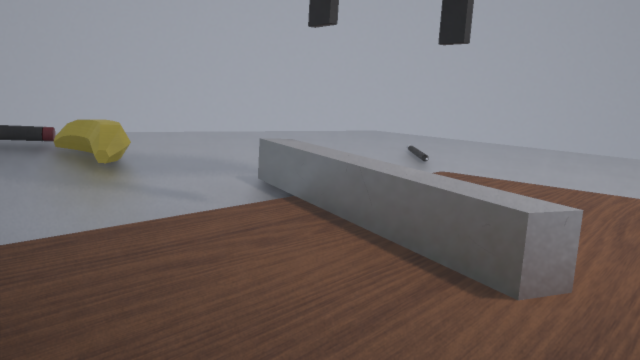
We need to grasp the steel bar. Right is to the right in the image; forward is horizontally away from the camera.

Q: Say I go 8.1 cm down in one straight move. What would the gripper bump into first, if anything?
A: Nothing
